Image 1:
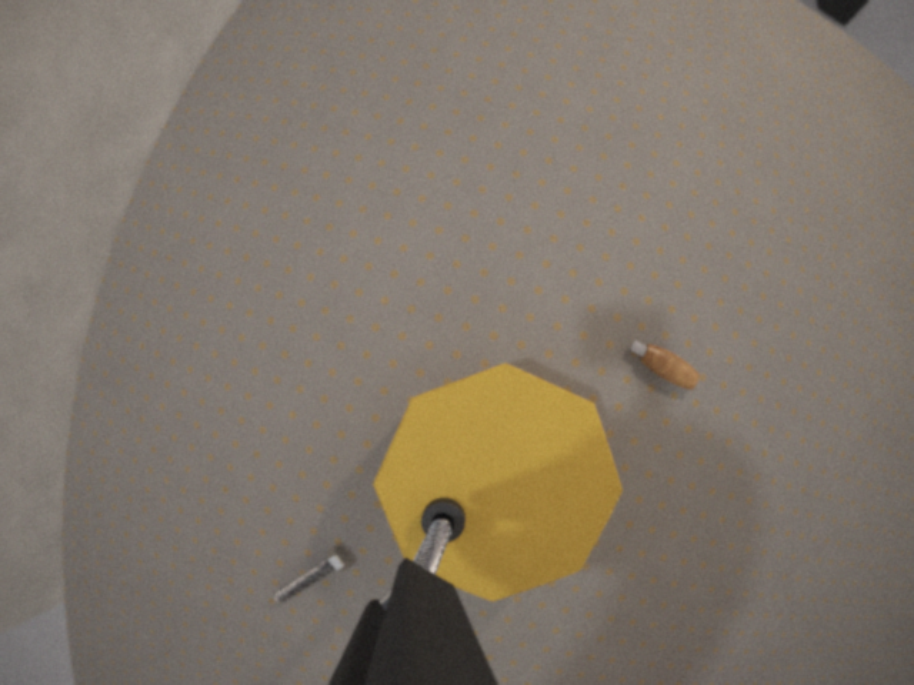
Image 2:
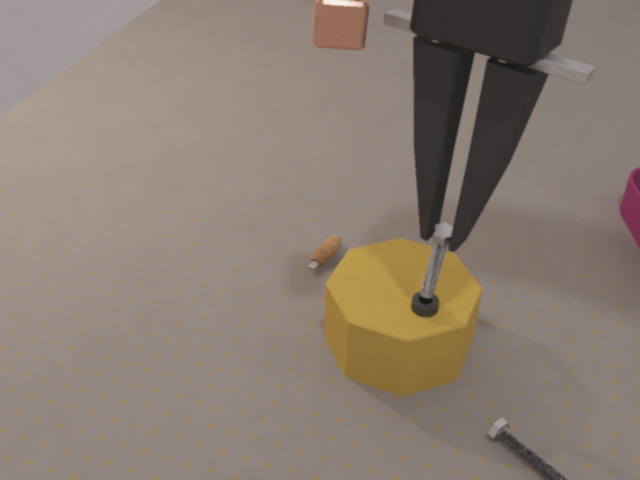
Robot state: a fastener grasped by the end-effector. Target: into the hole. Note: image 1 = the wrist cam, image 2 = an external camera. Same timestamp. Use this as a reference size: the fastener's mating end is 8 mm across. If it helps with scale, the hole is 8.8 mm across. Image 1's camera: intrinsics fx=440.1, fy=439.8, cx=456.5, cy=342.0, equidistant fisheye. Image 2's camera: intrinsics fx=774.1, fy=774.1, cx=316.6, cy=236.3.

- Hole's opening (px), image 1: (442, 523)
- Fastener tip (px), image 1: (441, 528)
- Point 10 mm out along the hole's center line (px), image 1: (440, 532)
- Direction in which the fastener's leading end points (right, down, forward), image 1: [0.15, -0.02, 0.99]
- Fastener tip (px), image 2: (426, 293)
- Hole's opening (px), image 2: (425, 299)
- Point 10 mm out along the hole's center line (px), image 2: (427, 287)
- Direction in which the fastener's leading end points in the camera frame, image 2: [-0.10, 0.72, 0.68]
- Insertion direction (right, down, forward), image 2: [-0.01, 0.79, 0.61]
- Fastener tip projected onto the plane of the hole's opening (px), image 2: (426, 299)
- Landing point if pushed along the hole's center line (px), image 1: (442, 523)
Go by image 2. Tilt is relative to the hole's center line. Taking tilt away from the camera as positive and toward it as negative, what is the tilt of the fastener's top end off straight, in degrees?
-5°
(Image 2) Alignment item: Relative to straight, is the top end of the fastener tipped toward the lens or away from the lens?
The top end is tipped 5° toward the lens.
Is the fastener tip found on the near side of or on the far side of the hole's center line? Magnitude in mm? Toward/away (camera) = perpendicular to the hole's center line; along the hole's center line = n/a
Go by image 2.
Near side, 0.1 mm
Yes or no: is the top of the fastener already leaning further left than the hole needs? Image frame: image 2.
no
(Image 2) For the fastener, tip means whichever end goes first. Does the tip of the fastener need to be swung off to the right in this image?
Yes.
